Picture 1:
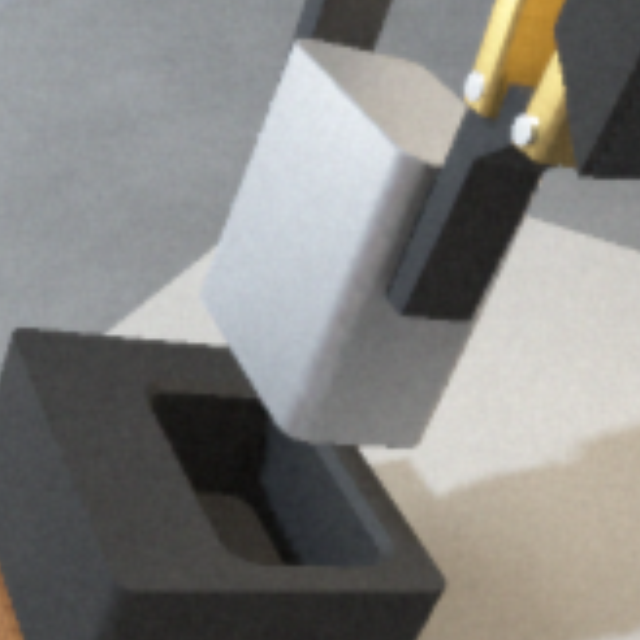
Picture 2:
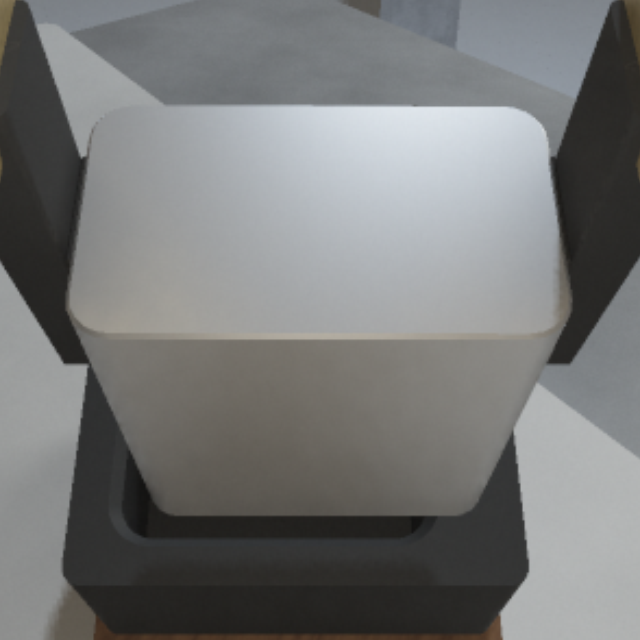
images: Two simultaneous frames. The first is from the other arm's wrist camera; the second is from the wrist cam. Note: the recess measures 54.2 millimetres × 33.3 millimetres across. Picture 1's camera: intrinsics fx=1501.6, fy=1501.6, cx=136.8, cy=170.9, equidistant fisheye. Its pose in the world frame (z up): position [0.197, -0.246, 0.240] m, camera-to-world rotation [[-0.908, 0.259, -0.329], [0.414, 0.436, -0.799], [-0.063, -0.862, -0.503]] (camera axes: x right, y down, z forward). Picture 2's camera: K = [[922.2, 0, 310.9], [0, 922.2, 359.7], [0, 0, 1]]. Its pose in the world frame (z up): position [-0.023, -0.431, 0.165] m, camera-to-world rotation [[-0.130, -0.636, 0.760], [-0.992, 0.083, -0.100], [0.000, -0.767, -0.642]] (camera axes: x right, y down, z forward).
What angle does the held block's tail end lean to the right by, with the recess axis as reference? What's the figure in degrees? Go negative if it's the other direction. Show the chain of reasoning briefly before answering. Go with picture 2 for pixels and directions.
Leading end at (315, 425)
50 mm back along its center line: (318, 247)
If it were straight, that would be at (317, 240)
The difference has a component of 0.7 px to the right
At about 8.85 px/mm, that's 0.7 / 8.85 = 0.1 mm
Its tail end leans asin(0.1 / 50) = 0° that way
Answer: 0
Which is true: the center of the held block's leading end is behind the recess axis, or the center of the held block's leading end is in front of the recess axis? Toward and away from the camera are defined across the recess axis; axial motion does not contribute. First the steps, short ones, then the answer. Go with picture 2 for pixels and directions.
Picture 2: leading end at (315, 425), recess at (275, 446)
Picture 1: leading end at (305, 367), recess at (265, 467)
Let g be the gap along the axis, d the offset away from picture 2's camera, and s the offset to the right in picture 2
s ≈ 7.0 mm
In picture 2 it looks 2.8 mm out along the axis: 0.4 g + 0.92 d - 0.05 s = 2.8
In picture 1 it looks 20.9 mm out along the axis: 0.85 g - 0.32 d + 0.42 s = 20.9
Solving: g = 19.3 mm, d = -5.0 mm
Answer: in front
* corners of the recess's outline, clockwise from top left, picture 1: (145, 381), (288, 392), (394, 559), (236, 558)
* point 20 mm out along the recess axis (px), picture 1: (300, 384)
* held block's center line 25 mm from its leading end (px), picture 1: (352, 256)
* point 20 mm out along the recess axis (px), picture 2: (270, 397)
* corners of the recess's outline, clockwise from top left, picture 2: (134, 365), (419, 365), (430, 535), (116, 535)
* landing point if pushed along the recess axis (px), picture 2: (315, 470)
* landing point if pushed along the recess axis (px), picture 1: (272, 446)
